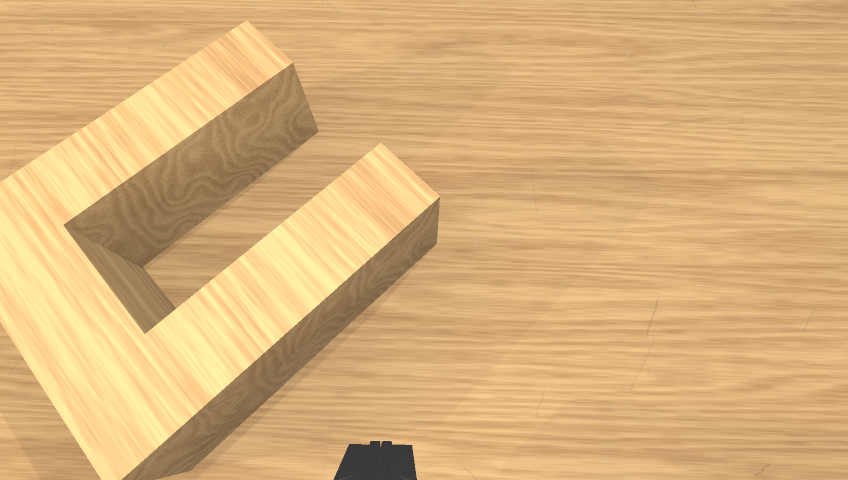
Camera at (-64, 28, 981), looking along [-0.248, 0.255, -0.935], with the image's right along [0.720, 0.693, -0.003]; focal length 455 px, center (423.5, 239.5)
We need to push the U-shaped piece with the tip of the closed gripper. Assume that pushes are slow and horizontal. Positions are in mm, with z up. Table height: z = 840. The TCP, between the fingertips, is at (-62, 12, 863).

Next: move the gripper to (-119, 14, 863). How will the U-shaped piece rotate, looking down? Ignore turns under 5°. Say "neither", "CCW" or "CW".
neither

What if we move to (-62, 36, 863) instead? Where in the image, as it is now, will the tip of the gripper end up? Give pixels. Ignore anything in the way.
(452, 393)
